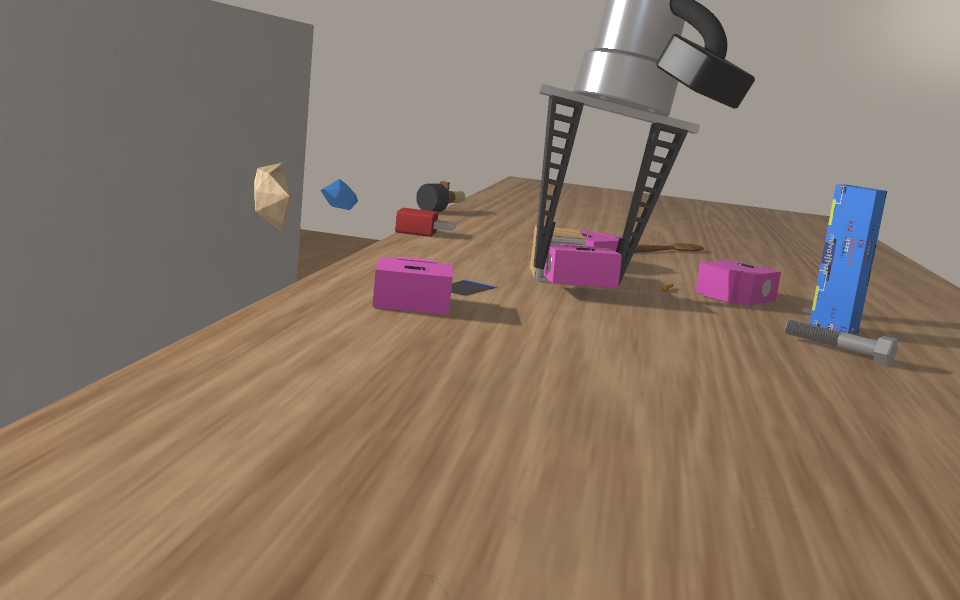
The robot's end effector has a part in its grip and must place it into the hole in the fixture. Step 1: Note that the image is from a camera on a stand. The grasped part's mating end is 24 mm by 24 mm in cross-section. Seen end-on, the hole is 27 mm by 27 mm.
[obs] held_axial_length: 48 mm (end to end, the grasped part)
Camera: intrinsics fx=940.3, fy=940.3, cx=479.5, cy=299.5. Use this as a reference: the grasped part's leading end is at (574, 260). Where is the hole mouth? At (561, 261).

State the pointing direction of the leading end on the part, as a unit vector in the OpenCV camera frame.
[-0.08, -0.15, 0.99]
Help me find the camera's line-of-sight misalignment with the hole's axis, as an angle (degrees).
12 degrees
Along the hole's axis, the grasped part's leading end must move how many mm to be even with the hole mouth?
Unclear from nearly end-on: roughly 0 to 38 mm. A look from the side would settle it.
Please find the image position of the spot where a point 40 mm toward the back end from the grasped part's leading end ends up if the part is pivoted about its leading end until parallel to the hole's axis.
(581, 271)
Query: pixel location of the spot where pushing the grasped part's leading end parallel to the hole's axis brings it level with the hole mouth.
(574, 260)
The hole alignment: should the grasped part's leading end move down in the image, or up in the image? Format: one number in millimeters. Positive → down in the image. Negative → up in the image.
1
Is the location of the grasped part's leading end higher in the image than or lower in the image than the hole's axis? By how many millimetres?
Higher, 1 mm
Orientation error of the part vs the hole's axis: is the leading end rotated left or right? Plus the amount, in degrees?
Left, 3 degrees
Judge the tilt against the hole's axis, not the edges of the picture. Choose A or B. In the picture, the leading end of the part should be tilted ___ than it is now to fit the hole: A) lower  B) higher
B
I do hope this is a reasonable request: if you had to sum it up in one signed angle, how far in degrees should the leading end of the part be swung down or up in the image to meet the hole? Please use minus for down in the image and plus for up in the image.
+4°
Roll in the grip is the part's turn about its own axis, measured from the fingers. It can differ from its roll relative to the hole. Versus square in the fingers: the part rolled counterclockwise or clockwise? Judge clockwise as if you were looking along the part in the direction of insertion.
Counterclockwise
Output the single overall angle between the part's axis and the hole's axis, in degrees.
5 degrees
